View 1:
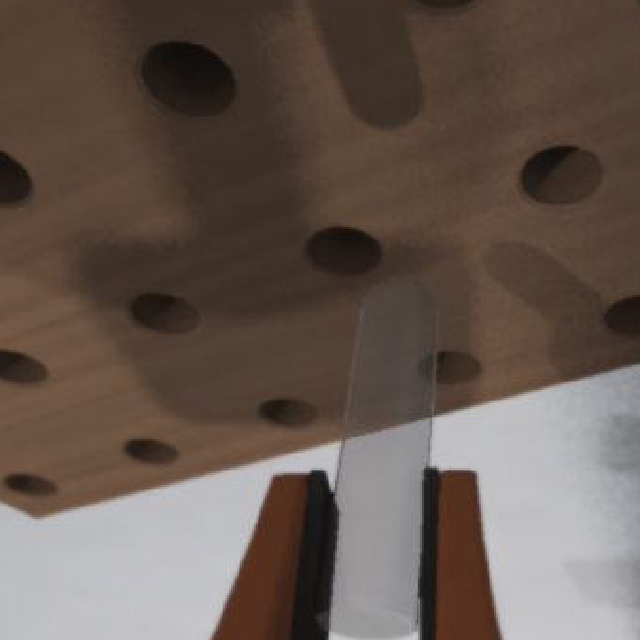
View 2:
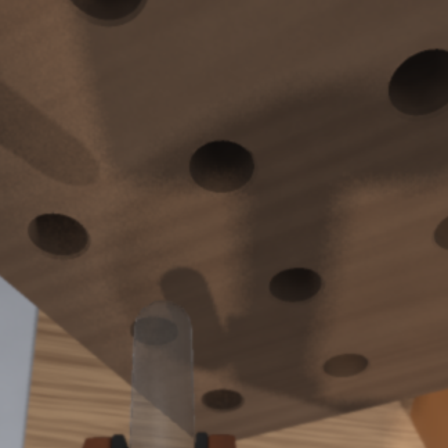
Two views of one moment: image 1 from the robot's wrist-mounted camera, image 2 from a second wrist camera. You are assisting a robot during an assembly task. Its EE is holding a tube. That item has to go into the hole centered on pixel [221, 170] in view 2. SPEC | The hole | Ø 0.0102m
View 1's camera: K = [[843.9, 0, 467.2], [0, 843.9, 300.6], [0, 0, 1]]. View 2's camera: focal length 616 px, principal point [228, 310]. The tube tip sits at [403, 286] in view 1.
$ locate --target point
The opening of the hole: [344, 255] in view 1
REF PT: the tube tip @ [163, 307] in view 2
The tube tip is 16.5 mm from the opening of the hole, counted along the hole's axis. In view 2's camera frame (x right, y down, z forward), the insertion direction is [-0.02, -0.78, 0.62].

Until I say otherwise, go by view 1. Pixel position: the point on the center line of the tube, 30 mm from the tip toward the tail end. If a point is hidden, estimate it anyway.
[375, 542]
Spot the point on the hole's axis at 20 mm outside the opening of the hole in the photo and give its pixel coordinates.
[330, 377]
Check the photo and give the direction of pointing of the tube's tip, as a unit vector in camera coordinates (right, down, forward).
[0.04, -0.78, 0.62]
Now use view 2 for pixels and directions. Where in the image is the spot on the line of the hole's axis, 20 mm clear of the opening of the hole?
[224, 264]
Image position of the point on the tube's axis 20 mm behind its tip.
[162, 421]
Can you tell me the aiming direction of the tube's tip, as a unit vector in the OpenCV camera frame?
[-0.06, -0.78, 0.62]
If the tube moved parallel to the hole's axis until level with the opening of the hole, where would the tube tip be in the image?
[167, 232]
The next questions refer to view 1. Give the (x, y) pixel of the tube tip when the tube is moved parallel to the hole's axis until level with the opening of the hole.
[409, 184]
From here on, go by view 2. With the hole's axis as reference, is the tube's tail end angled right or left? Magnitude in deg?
right, 2.1°
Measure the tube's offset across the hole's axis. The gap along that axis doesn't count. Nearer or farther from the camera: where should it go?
nearer
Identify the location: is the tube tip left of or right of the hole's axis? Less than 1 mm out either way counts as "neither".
left
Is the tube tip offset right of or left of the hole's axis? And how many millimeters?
left, 8.8 mm
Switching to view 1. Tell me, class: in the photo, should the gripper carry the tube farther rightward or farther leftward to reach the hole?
It should carry it farther leftward.
